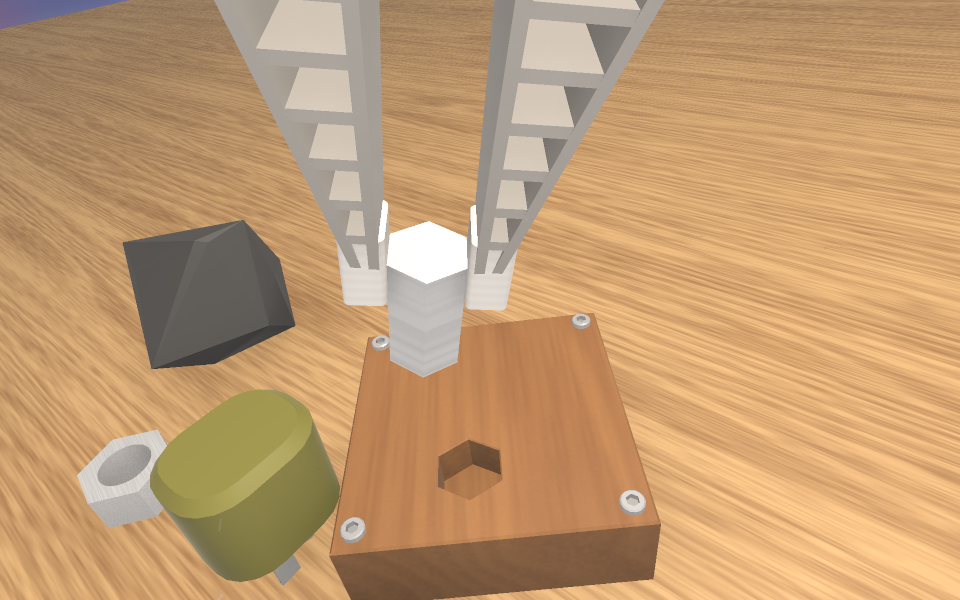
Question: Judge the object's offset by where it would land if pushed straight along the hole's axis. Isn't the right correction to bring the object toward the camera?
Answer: Yes

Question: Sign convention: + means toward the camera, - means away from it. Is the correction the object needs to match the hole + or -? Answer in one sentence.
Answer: The correction is +.

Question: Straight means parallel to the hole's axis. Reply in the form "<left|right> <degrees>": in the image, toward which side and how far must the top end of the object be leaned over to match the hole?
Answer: left 9.1

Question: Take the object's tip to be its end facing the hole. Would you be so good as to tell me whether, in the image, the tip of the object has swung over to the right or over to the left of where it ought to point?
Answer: It has swung 9.1° over to the left.

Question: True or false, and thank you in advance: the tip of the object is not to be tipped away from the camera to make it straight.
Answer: True

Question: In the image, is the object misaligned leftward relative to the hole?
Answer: Yes

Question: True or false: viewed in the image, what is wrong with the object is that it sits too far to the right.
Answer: False
